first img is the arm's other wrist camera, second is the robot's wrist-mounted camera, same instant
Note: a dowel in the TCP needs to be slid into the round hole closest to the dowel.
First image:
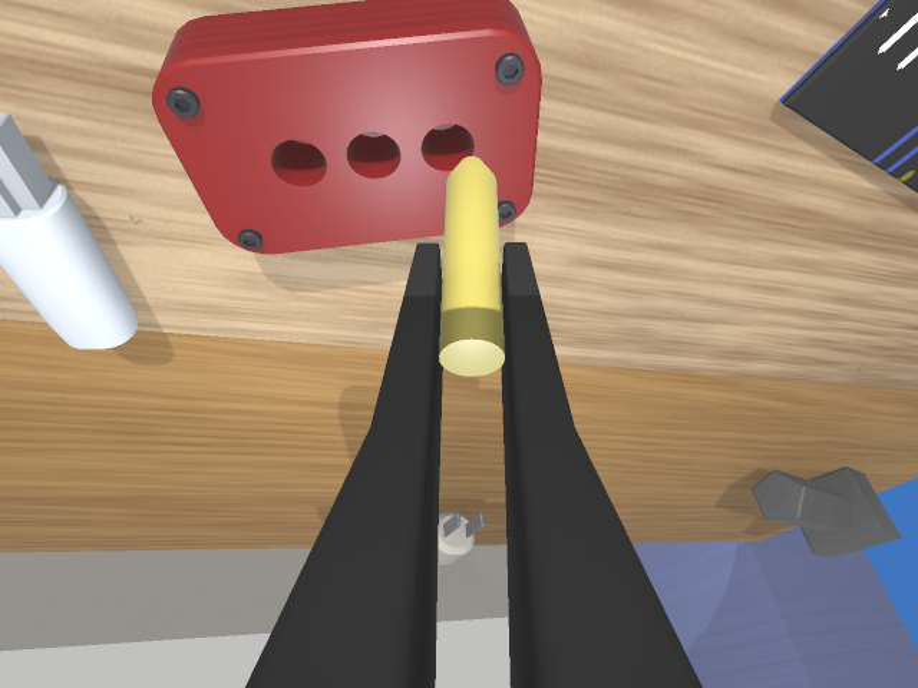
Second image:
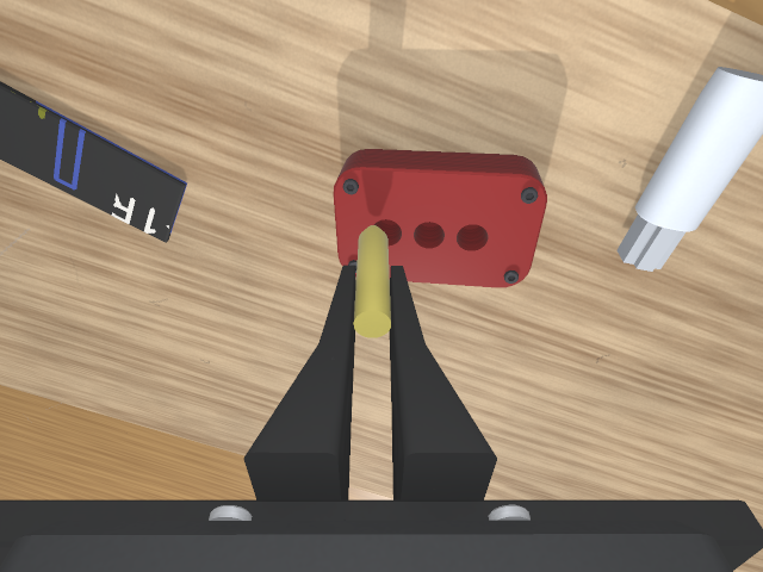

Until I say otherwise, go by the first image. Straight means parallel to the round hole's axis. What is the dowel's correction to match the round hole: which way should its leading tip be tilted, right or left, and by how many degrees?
Left, 7 degrees
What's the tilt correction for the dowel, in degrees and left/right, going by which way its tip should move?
7° left
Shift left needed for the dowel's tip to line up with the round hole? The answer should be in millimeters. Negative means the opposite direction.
+3.4
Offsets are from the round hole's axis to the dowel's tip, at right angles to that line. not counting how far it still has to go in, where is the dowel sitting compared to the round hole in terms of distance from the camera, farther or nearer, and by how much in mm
farther, 2.5 mm
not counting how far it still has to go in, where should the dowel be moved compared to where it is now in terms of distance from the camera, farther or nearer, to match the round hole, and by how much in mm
nearer, 2.5 mm
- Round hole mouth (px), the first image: (447, 148)
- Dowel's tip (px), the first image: (471, 166)
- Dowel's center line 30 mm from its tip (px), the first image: (471, 299)
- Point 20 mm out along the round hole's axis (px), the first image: (461, 227)
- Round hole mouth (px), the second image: (386, 233)
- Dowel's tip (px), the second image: (373, 231)
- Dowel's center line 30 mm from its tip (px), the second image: (372, 296)
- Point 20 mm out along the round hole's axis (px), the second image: (378, 271)
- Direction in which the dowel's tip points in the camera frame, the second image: [-0.01, -0.62, 0.79]
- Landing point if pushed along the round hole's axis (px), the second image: (374, 226)
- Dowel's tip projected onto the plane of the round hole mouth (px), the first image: (469, 156)
